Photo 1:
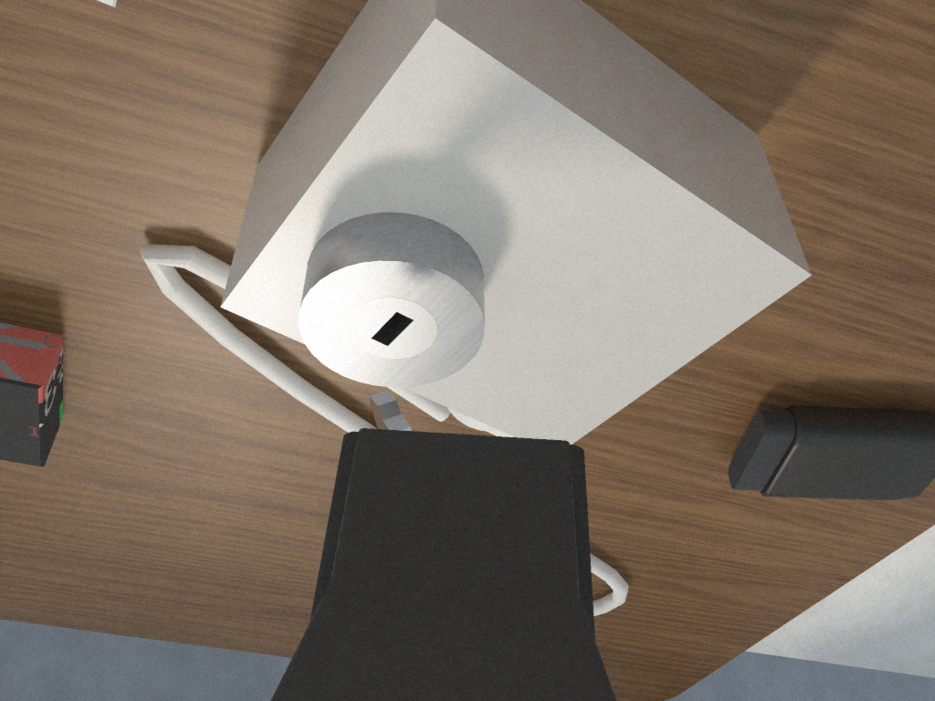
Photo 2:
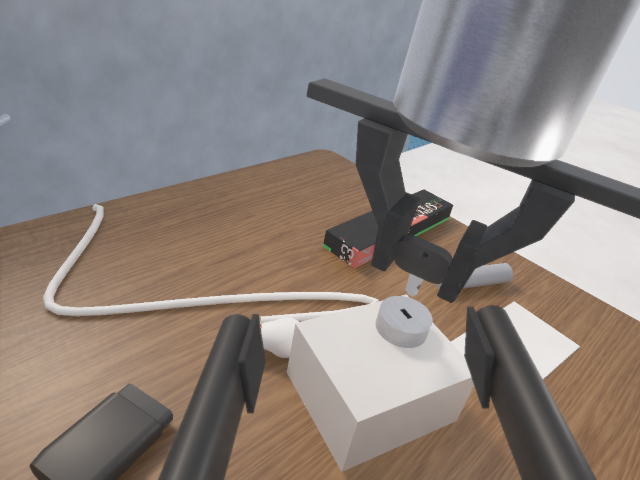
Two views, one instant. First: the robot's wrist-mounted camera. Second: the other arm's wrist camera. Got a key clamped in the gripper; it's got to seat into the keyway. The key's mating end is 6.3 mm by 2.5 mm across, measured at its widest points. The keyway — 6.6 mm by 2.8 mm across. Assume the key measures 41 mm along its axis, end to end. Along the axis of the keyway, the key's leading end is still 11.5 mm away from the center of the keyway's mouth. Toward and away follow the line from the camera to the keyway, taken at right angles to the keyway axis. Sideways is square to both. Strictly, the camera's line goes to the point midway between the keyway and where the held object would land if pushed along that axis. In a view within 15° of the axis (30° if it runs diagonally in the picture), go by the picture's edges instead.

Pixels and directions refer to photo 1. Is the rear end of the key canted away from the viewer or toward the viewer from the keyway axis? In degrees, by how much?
Toward, 4°

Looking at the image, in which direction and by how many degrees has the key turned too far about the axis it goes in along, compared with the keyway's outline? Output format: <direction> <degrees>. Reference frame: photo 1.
counterclockwise 34

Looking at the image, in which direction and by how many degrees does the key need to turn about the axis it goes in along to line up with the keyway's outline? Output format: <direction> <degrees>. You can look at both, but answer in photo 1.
clockwise 34

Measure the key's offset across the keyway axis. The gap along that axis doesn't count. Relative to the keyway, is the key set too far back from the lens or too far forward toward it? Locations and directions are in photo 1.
Too far back from the lens, 0.7 mm.

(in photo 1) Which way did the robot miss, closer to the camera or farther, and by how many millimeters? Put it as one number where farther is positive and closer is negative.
+0.7 mm

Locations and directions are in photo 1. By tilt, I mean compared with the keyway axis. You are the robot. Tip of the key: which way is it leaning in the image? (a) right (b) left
b

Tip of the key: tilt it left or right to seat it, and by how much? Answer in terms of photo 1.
Right by 24°

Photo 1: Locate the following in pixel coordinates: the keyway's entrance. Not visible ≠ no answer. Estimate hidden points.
(392, 329)

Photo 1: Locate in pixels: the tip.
(379, 398)

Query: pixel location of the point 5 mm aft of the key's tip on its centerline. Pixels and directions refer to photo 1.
(393, 426)

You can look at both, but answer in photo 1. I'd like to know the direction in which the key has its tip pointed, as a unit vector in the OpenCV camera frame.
[-0.41, -0.67, 0.62]

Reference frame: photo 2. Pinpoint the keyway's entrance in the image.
(406, 313)

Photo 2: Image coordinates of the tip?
(411, 293)

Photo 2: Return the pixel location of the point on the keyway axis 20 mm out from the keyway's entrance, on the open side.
(417, 280)

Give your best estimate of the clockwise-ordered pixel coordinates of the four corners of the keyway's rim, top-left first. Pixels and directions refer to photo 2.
(399, 309), (404, 308), (412, 317), (407, 319)

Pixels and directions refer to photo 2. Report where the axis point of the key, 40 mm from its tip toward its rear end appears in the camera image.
(426, 246)

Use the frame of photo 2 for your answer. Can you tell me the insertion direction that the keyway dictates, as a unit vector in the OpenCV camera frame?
[-0.16, 0.83, 0.54]

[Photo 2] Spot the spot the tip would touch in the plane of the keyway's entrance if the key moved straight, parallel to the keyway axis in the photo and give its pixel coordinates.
(405, 312)

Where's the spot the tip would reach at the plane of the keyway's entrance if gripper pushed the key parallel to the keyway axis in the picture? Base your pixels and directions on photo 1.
(384, 332)
